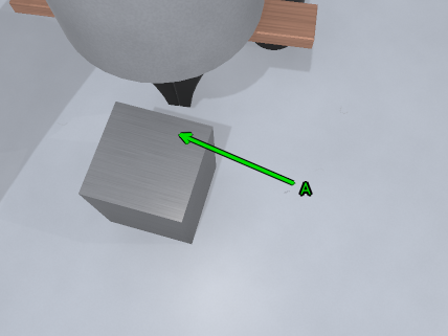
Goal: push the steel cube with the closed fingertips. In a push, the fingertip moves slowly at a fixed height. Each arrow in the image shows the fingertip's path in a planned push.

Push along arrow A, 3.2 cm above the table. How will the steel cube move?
It slides, and turns counterclockwise by about 35° (seen from above).
